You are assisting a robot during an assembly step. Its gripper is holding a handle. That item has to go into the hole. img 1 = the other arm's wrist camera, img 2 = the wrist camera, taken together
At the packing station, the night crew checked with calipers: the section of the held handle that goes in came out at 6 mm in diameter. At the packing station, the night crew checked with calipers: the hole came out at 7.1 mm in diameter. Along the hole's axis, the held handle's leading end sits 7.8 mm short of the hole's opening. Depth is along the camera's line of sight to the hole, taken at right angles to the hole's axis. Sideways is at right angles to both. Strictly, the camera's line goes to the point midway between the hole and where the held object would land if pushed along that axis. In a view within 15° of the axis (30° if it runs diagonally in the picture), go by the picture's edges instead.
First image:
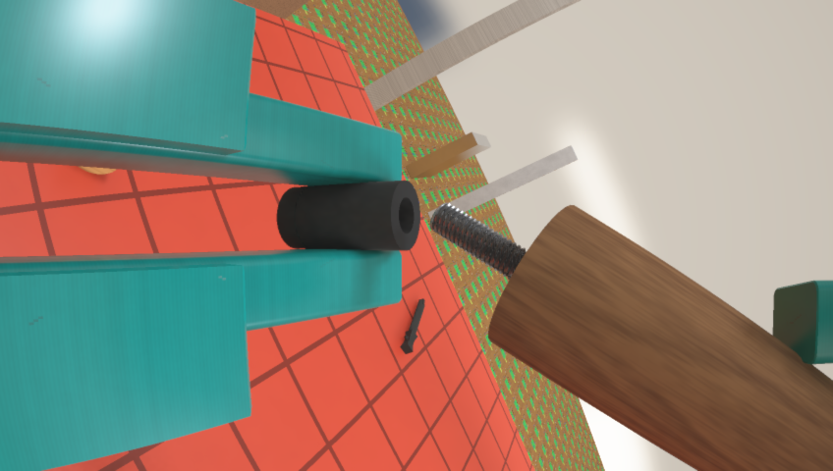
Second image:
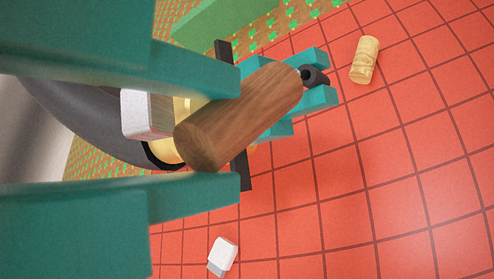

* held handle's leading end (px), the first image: (439, 216)
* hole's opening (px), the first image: (406, 215)
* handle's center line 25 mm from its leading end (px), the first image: (556, 288)
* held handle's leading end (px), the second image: (296, 73)
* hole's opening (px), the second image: (305, 74)
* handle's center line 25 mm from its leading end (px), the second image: (276, 88)
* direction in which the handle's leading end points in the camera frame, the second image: [0.55, -0.48, 0.68]
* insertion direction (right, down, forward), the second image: [0.59, 0.02, 0.81]
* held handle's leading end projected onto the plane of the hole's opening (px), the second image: (301, 76)
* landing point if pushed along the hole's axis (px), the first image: (400, 217)
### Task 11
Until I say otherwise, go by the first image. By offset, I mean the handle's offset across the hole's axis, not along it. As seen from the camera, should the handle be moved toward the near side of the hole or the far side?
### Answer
far
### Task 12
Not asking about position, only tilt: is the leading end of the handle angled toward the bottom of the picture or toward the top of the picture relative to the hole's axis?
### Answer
up
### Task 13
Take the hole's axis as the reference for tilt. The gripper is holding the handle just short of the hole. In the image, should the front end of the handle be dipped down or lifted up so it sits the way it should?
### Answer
down
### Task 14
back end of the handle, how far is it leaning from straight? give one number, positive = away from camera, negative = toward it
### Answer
-10°
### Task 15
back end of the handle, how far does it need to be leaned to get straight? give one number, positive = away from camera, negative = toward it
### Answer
+10°
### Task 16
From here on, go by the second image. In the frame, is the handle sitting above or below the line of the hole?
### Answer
Below
